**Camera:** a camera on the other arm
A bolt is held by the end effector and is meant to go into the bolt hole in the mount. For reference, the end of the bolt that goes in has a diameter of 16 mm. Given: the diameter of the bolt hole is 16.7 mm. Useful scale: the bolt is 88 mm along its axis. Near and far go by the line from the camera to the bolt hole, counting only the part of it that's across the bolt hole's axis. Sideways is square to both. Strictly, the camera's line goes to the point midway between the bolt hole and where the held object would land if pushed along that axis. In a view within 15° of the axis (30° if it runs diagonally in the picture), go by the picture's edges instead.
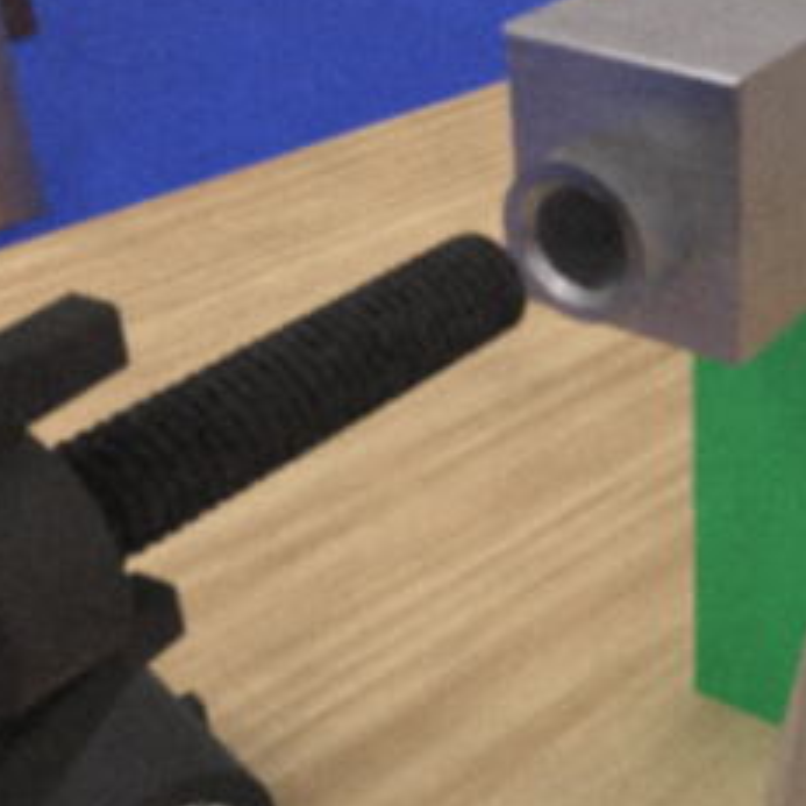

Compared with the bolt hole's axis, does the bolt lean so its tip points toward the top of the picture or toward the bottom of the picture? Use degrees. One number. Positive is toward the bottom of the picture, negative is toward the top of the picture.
2.0
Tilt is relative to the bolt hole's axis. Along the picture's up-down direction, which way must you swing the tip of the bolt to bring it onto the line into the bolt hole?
Upward
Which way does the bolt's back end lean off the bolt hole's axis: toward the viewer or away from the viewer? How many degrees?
2.3° away
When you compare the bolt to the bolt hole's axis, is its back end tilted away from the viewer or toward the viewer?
Away
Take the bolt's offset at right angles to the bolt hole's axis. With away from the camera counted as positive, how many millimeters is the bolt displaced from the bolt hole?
7.3 mm
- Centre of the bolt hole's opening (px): [572, 244]
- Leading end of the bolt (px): [488, 280]
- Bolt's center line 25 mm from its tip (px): [360, 352]
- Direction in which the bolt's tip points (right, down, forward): [0.53, -0.41, 0.75]
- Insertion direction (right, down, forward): [0.48, -0.43, 0.77]
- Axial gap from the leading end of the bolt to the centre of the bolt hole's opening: 11.1 mm
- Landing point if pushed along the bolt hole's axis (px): [535, 250]
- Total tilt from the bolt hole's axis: 3.0°
